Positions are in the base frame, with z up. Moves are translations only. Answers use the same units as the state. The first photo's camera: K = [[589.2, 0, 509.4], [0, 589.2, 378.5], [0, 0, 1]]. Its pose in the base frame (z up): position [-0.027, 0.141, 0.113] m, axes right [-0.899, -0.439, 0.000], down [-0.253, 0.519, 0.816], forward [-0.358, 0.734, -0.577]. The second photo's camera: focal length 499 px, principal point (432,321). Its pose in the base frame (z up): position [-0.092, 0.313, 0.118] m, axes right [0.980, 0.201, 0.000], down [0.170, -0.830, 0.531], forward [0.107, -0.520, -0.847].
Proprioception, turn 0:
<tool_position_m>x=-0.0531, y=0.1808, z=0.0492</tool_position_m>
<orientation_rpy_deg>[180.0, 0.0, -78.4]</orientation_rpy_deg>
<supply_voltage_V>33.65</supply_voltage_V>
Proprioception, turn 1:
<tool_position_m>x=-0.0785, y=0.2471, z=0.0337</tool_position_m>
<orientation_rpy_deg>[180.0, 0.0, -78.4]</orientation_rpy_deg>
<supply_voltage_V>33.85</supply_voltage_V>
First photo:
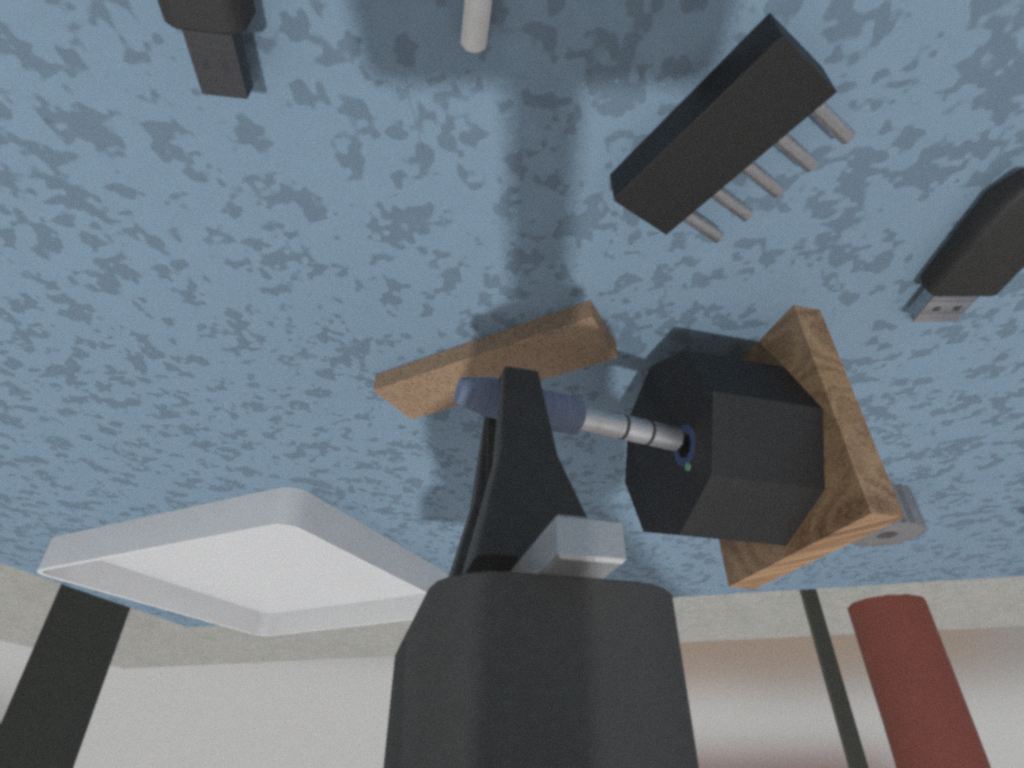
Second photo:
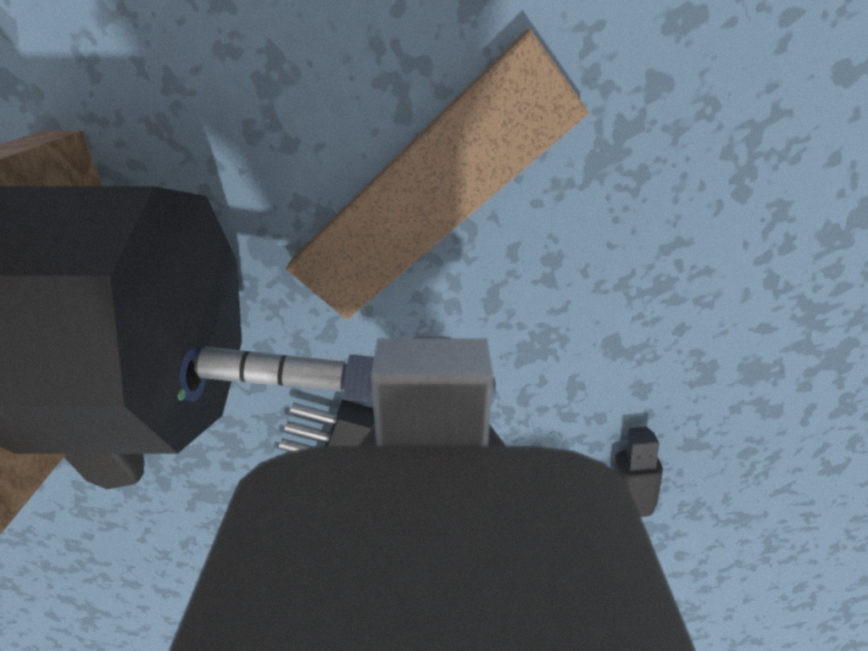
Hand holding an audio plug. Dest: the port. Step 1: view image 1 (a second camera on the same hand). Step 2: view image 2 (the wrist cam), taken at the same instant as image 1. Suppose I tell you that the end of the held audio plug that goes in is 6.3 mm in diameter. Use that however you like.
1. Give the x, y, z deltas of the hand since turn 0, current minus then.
x=-0.0254, y=0.0663, z=-0.0155
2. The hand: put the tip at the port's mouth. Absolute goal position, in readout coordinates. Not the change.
x=-0.0787, y=0.2456, z=0.0361
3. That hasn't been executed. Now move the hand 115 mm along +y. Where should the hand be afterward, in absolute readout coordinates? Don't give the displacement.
x=-0.0785, y=0.3621, z=0.0337
